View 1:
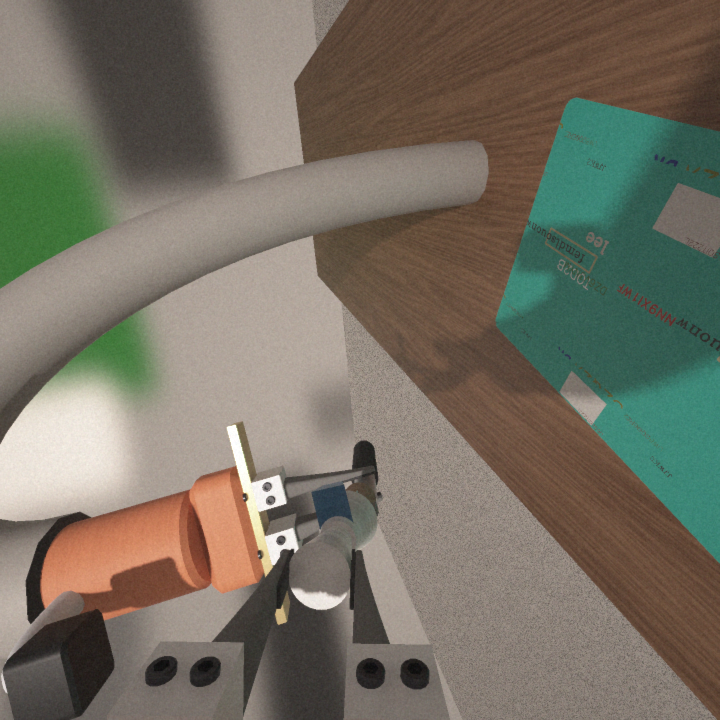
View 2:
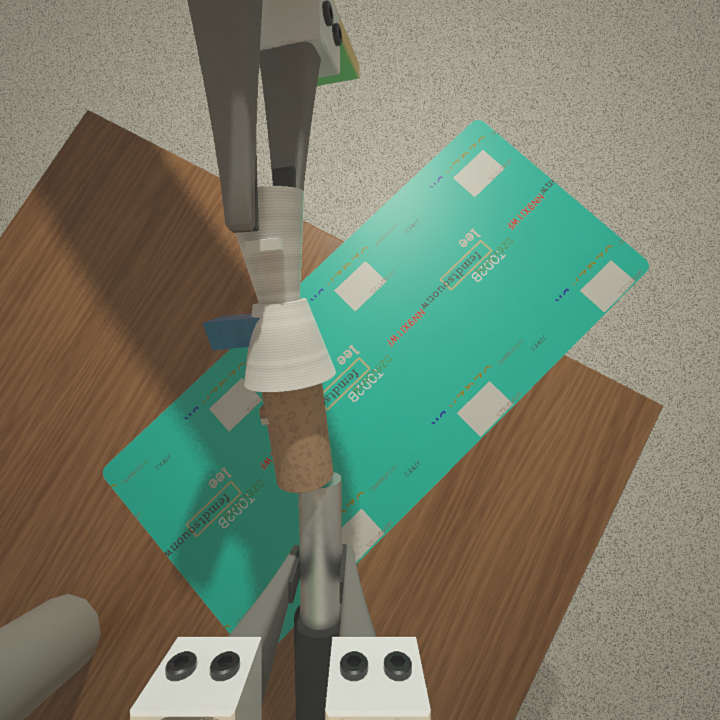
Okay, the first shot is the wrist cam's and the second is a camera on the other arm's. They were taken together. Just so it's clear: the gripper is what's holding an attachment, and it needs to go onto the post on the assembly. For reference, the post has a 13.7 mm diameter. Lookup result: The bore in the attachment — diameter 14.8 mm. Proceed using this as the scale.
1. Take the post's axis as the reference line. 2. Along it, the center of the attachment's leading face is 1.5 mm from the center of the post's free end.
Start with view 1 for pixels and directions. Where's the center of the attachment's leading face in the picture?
(359, 499)
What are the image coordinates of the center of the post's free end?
(365, 504)
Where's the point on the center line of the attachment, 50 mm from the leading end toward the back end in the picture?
(340, 535)
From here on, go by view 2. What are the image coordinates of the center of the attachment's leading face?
(305, 477)
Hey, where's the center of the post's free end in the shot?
(319, 478)
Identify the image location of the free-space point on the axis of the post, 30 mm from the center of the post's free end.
(318, 386)
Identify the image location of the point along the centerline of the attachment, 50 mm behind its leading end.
(282, 319)
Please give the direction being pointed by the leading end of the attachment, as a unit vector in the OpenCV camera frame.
[0.10, 0.97, 0.24]
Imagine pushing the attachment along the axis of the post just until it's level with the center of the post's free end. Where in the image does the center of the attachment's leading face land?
(305, 481)
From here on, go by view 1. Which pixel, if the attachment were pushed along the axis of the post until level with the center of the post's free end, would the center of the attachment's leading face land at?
(359, 497)
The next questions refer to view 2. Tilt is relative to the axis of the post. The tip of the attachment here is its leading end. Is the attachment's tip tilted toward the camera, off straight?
No.
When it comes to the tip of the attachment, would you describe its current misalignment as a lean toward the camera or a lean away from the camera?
Away
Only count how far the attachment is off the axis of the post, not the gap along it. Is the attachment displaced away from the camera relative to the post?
No
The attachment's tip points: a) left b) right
b
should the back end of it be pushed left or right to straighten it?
right
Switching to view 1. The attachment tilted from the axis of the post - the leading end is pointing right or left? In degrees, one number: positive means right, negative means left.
9
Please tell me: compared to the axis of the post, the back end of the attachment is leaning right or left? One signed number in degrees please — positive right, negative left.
-9
